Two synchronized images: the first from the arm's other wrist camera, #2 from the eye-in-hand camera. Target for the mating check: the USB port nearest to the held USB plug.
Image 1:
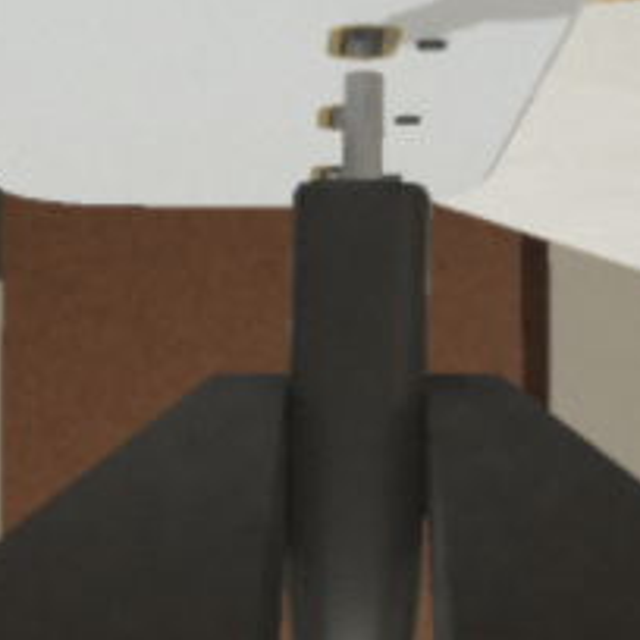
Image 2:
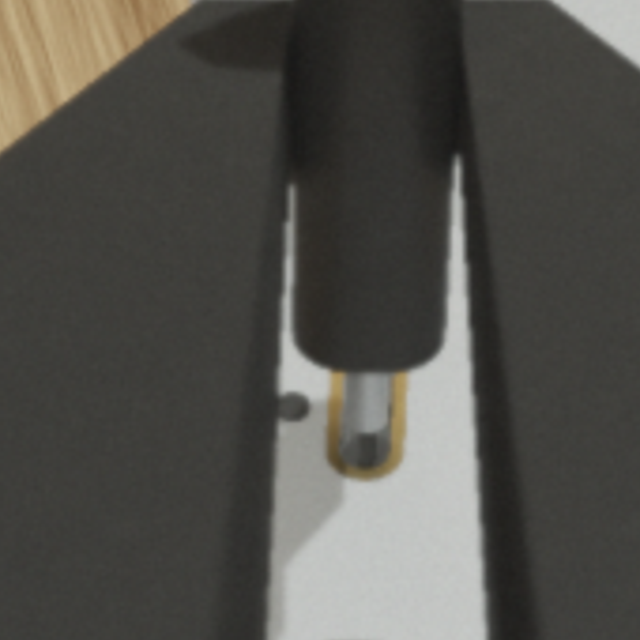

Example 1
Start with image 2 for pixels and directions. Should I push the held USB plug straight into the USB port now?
Not yet. Turn the held USB plug 2° clockwise, as seen from its rear end. Then push it straight in.
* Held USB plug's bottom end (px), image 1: [364, 81]
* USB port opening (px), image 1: [362, 42]
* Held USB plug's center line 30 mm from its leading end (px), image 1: [353, 561]
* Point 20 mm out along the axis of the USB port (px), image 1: [363, 359]
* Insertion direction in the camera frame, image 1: [0.00, -1.00, 0.07]
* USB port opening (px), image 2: [367, 411]
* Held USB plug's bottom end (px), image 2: [365, 381]
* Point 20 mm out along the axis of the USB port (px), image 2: [365, 161]
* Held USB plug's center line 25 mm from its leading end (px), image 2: [375, 47]
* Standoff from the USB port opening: 2 mm
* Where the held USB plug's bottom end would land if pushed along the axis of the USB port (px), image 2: [365, 410]
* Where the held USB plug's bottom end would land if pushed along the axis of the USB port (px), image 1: [364, 42]
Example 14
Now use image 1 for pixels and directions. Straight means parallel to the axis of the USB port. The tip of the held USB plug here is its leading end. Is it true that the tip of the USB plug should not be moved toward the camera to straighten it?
Yes
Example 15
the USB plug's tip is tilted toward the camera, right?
yes
